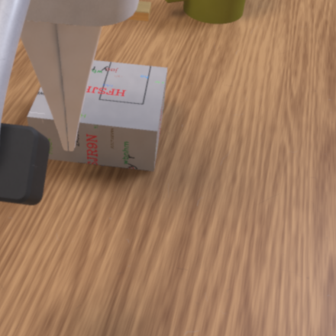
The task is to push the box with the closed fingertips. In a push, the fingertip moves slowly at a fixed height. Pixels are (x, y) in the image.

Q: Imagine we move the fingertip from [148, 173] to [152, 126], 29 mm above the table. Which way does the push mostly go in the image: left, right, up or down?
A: up

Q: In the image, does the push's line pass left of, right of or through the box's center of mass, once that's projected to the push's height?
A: Right of it

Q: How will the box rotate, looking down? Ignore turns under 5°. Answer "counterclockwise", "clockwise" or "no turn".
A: counterclockwise
